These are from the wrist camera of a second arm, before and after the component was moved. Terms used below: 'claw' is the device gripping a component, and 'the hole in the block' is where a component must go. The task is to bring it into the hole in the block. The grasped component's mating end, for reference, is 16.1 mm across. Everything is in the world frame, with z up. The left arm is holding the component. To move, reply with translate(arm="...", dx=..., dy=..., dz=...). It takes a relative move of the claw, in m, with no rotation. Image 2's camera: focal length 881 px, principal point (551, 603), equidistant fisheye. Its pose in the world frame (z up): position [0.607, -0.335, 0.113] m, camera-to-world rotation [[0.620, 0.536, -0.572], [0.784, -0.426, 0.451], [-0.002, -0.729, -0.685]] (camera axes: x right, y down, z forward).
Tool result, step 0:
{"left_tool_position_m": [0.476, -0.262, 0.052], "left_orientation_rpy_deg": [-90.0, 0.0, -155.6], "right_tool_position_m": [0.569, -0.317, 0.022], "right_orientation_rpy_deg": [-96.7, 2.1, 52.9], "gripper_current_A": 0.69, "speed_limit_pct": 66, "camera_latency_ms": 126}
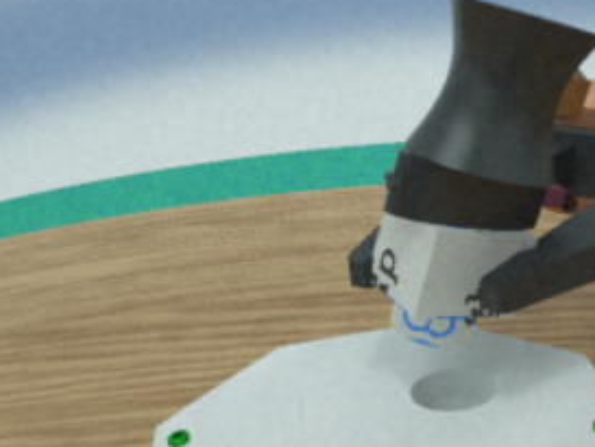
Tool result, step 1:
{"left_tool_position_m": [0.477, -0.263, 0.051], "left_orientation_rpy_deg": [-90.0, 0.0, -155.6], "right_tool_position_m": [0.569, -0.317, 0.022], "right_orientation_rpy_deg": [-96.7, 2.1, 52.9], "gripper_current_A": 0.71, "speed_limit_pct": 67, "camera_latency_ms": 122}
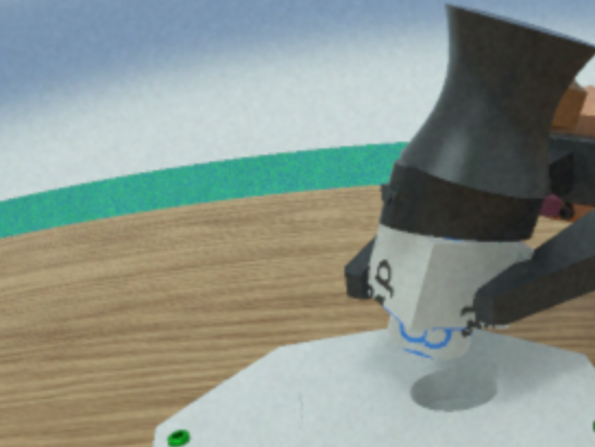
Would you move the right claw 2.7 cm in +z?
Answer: translate(arm="right", dx=0.000, dy=0.000, dz=0.027)
